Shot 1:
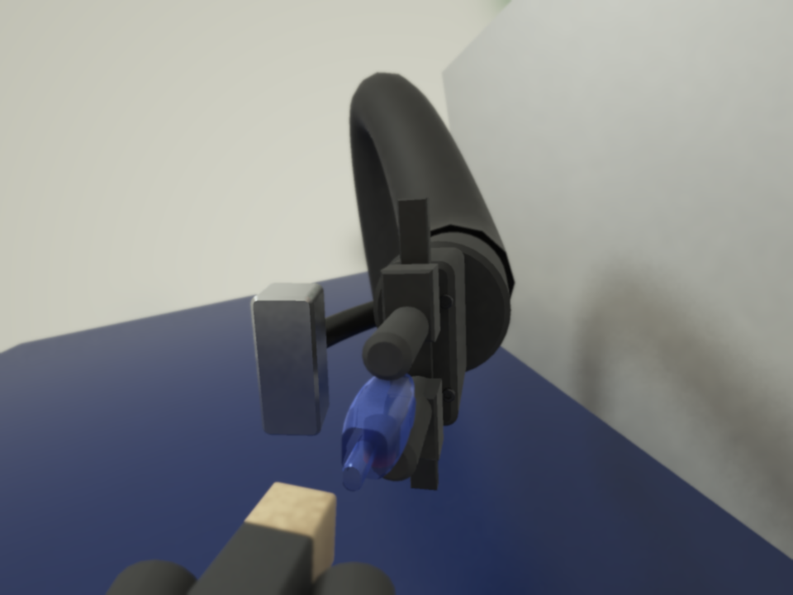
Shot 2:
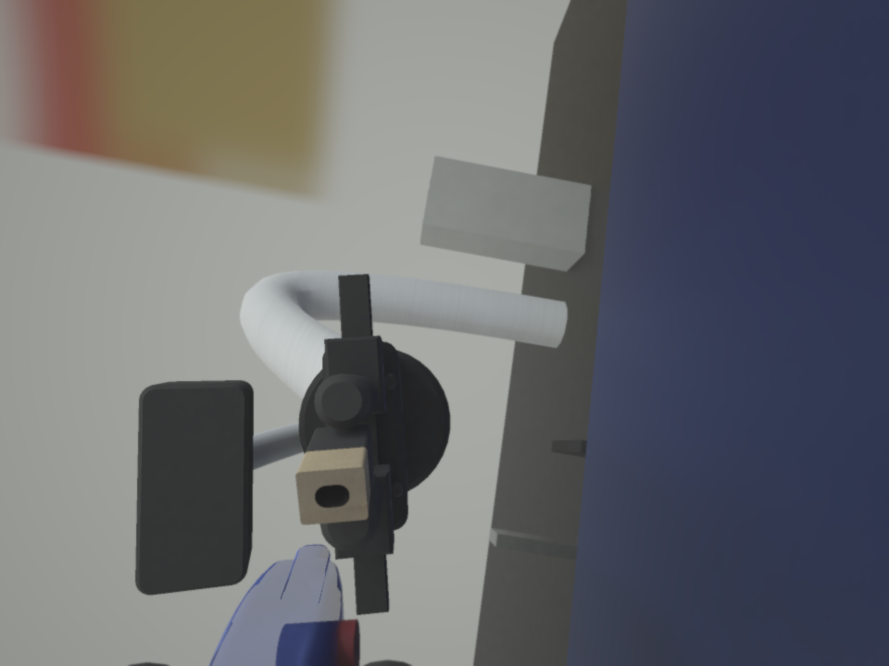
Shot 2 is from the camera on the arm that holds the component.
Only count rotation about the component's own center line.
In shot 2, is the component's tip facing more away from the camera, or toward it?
Away
